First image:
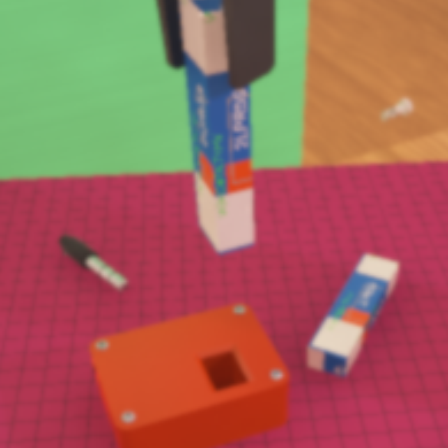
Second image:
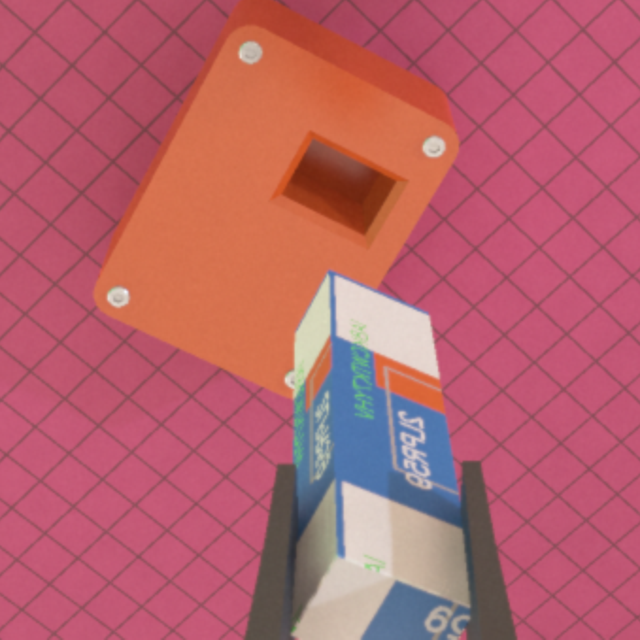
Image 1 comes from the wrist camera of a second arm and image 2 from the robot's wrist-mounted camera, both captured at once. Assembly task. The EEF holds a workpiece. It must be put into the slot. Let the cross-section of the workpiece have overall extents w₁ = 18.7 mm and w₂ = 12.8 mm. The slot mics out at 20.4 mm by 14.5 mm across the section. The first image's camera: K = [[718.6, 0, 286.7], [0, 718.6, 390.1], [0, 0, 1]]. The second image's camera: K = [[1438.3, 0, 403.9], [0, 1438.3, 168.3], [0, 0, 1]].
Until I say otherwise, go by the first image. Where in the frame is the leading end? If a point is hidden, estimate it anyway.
(226, 235)

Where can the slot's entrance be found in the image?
(223, 367)

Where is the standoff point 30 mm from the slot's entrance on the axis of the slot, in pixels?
(220, 312)

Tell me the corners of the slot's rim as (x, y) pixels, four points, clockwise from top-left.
(199, 355), (231, 346), (248, 378), (215, 388)

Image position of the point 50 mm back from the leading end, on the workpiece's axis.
(217, 96)

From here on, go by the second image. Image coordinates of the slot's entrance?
(339, 191)

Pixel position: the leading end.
(361, 321)

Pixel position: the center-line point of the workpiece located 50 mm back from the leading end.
(374, 491)

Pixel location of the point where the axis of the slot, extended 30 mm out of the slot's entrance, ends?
(341, 246)

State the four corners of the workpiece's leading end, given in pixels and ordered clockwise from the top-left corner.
(328, 268), (428, 311), (393, 372), (295, 330)

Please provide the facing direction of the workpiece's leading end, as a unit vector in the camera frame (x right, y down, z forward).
[-0.06, -0.37, 0.93]

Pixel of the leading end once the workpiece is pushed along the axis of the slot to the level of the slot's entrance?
(353, 183)

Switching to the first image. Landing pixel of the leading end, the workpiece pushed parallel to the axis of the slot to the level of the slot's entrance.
(232, 368)

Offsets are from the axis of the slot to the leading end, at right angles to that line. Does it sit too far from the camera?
No.

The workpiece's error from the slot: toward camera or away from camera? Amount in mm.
Toward camera, 1 mm.

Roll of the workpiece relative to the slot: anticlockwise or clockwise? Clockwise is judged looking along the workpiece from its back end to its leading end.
anticlockwise

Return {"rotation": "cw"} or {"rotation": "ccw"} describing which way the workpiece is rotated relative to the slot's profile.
{"rotation": "ccw"}

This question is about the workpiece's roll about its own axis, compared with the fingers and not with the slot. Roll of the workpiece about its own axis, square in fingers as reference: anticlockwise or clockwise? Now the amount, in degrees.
clockwise, 27°

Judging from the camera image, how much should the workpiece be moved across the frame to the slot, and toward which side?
3 mm toward the left

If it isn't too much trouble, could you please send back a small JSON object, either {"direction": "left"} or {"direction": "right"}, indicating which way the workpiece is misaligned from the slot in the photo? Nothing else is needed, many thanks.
{"direction": "right"}
